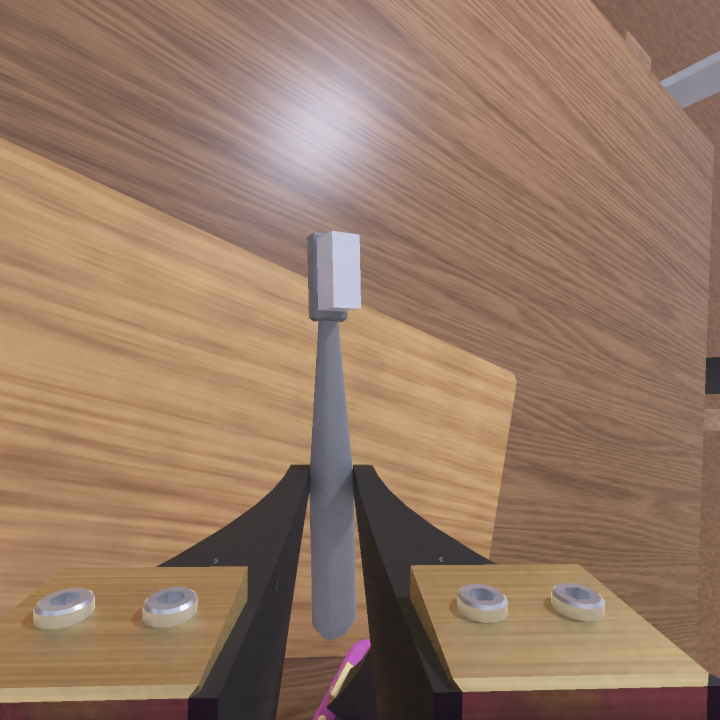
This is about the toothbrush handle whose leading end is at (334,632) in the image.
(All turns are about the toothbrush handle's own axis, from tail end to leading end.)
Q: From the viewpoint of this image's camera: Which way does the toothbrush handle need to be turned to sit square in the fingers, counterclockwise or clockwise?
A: Clockwise
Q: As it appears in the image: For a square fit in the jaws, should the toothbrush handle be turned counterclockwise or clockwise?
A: Clockwise
